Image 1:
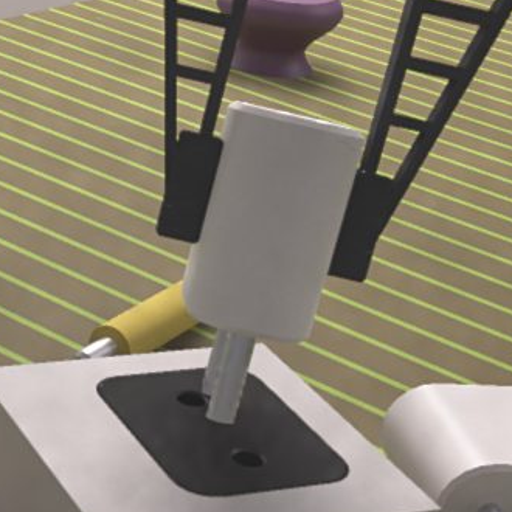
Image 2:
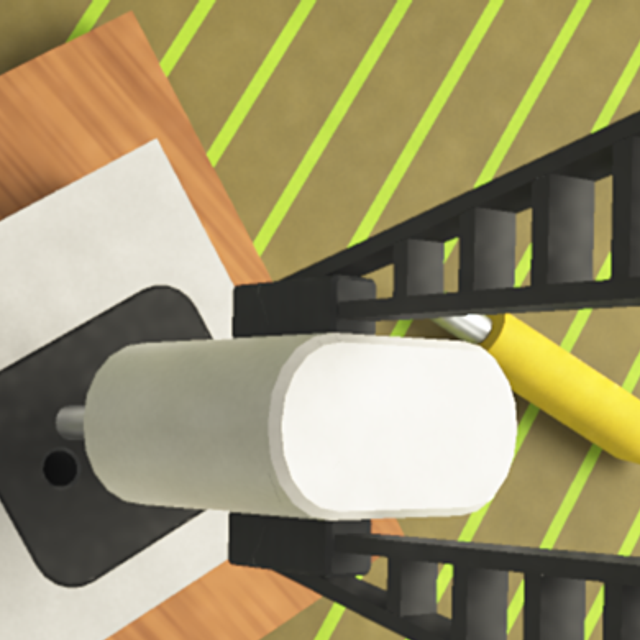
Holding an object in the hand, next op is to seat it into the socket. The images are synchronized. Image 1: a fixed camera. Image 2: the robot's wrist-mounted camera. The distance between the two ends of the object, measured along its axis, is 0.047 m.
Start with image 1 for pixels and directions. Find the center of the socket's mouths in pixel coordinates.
(219, 427)
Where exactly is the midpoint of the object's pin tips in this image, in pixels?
(215, 409)
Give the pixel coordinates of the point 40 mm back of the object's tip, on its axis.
(283, 159)
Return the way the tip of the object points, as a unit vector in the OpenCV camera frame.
[-0.22, 0.94, 0.26]
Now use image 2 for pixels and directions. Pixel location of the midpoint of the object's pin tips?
(124, 423)
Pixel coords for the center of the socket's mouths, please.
(118, 433)
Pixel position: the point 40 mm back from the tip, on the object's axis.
(357, 427)
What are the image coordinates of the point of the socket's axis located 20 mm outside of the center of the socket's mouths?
(182, 422)
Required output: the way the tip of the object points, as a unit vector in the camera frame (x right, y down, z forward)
[-0.57, -0.02, 0.82]
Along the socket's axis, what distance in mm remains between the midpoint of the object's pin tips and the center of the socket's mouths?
3.3 mm
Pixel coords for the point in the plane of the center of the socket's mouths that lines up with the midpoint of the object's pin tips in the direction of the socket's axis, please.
(115, 425)
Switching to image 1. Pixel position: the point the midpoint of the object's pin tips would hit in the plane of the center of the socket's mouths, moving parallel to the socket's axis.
(212, 427)
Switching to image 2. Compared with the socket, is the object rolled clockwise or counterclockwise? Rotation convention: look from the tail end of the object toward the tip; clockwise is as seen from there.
clockwise
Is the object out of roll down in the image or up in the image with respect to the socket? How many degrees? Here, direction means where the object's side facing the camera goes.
up, 29°
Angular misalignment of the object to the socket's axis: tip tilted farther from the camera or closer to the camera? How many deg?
closer, 15°
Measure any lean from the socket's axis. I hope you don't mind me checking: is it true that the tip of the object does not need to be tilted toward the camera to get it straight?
Yes
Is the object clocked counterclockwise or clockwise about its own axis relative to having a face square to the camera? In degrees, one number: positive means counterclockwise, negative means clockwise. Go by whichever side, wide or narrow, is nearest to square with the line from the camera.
0
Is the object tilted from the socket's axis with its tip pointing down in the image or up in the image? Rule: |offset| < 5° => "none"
up
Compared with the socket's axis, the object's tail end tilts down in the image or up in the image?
down
